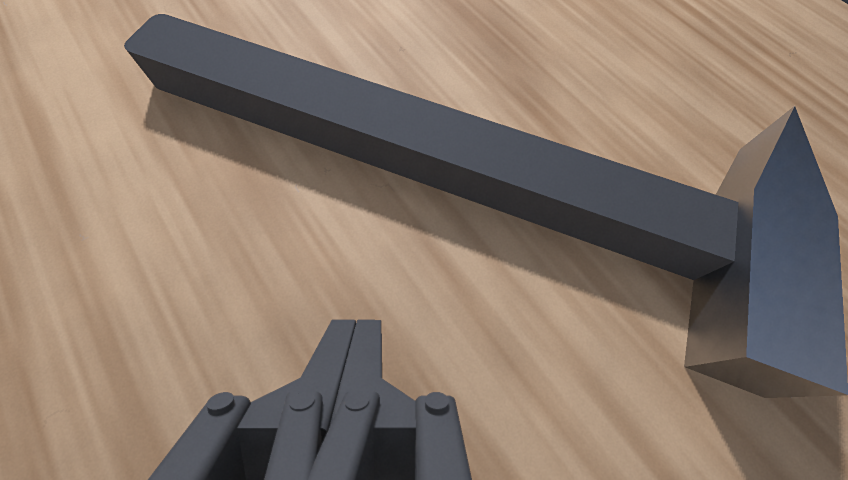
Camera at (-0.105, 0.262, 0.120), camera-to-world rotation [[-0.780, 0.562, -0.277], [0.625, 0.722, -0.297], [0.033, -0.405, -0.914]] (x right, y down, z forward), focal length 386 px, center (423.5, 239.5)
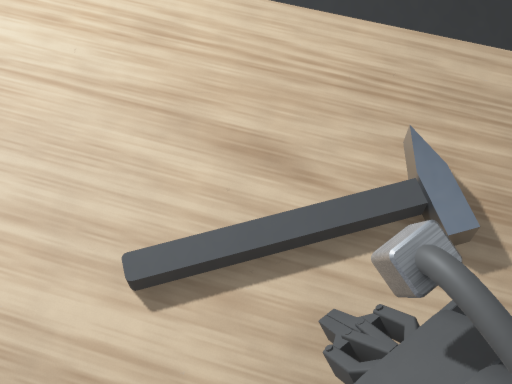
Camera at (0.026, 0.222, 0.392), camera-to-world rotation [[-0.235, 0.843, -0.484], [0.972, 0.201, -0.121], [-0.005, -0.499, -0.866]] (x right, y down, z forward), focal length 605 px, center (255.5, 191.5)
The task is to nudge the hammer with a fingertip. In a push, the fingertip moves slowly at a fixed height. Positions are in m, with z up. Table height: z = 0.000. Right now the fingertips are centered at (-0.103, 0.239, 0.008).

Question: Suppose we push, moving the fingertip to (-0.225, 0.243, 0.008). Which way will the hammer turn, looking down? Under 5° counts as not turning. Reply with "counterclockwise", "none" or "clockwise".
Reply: clockwise
